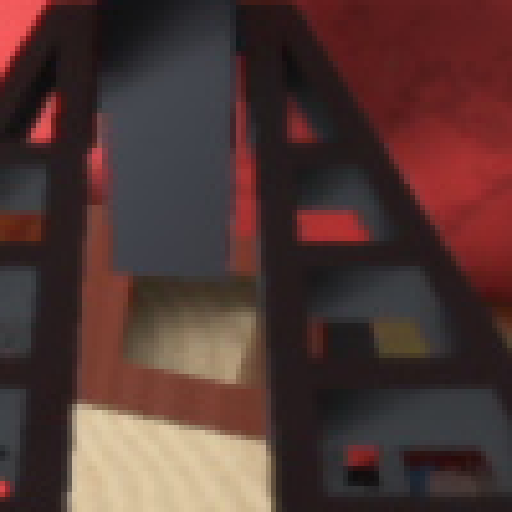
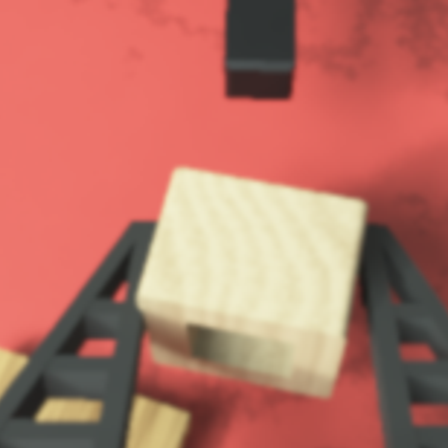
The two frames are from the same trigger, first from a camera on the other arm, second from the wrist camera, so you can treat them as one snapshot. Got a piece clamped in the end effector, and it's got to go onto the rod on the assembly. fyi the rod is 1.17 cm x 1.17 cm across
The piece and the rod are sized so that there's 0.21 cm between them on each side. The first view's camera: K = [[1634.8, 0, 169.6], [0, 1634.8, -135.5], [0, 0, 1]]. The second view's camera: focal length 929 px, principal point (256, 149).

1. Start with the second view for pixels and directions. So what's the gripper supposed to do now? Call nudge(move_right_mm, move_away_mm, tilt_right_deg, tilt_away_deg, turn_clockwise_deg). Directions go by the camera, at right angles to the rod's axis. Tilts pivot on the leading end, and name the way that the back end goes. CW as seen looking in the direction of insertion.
nudge(-1.7, -7.3, 11, 4, 1)
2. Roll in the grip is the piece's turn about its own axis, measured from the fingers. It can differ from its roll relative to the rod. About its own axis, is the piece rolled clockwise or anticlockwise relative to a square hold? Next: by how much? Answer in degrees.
0°
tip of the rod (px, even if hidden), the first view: (172, 237)
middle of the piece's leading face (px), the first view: (195, 318)
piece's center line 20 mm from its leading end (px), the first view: (161, 430)
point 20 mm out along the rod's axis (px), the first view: (173, 361)
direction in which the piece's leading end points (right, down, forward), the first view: [0.19, -0.82, -0.55]
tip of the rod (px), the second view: (258, 85)
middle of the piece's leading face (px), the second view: (268, 226)
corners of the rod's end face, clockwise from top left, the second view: (229, 69), (290, 70), (286, 101), (229, 99)
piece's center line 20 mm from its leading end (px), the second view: (241, 344)
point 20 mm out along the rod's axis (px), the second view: (257, 196)
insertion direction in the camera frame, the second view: [0.01, -0.89, 0.46]
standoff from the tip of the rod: 22.0 mm
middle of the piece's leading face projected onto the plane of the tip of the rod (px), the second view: (269, 108)
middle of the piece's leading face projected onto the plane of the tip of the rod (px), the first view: (196, 183)
